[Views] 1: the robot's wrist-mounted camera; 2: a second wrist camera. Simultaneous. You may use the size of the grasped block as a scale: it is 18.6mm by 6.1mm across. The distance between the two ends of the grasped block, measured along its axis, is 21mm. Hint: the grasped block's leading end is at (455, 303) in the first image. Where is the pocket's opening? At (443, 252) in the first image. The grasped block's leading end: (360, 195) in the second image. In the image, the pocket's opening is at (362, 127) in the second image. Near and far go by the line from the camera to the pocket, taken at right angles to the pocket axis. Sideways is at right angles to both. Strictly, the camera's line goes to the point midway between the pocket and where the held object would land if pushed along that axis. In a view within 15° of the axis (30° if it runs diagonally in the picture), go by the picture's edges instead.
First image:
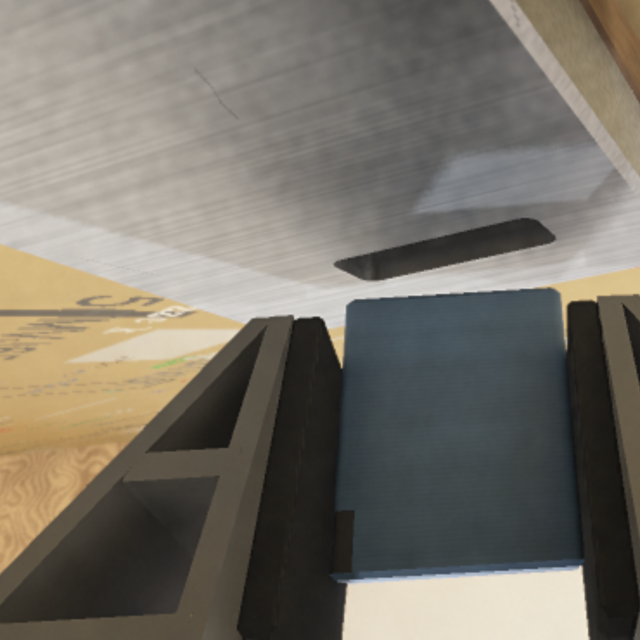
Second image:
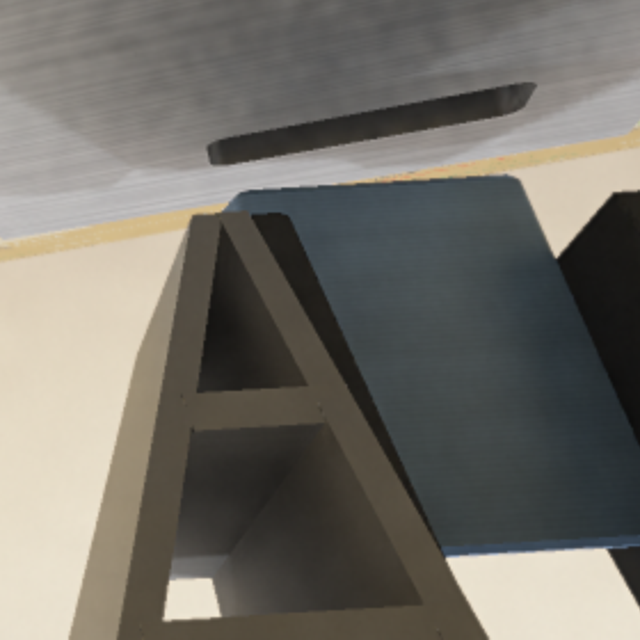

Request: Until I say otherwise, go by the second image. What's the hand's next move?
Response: Swing the grasped block's back end 3 degrees away from the camera, pivoting on its leading end. Turn it 21 degrees counterclockwise, as seen from its back end. Shift the grasped block 1 mm right and 4 mm toward the camera. Then push it straight in.
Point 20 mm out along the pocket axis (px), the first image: (452, 507)
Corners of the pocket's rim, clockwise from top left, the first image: (326, 263), (532, 215), (561, 241), (368, 283)
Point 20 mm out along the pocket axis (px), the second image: (482, 464)
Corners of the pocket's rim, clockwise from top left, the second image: (205, 141), (541, 78), (520, 113), (211, 168)
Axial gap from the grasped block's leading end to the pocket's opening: 3 mm
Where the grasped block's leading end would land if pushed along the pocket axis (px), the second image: (343, 147)
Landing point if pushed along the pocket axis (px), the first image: (454, 266)
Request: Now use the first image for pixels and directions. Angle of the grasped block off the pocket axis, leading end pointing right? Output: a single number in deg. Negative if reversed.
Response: +1
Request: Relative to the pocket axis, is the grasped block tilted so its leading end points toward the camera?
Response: No
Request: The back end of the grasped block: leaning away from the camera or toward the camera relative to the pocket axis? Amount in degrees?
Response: Toward, 3 degrees
